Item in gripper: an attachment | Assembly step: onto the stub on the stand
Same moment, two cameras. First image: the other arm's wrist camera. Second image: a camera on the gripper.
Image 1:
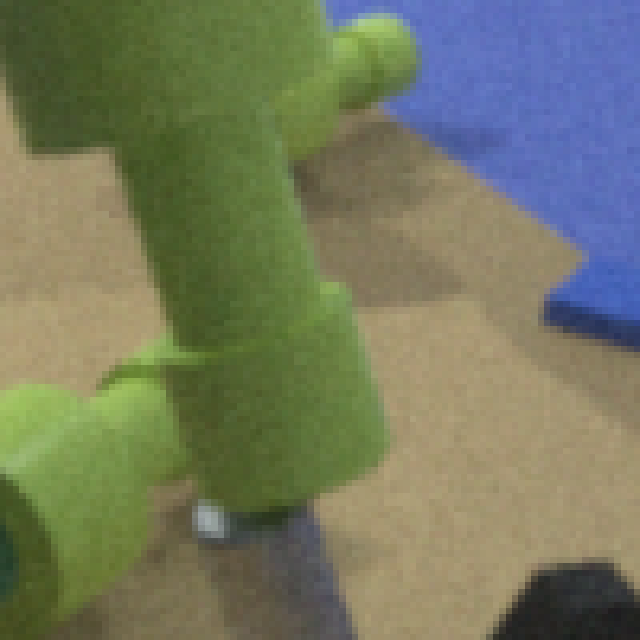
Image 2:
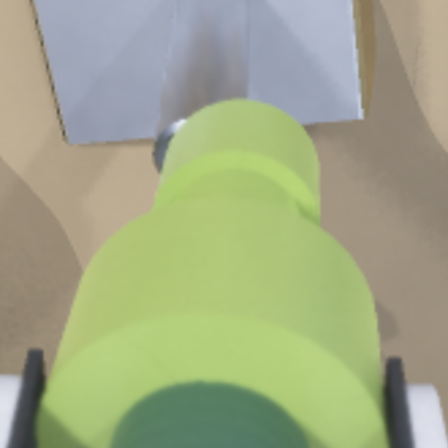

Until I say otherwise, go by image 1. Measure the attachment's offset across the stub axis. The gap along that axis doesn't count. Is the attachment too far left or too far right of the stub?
right
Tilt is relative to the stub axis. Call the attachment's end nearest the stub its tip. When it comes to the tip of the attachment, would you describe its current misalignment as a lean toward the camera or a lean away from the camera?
Toward
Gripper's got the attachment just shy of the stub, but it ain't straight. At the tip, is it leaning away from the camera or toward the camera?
Toward
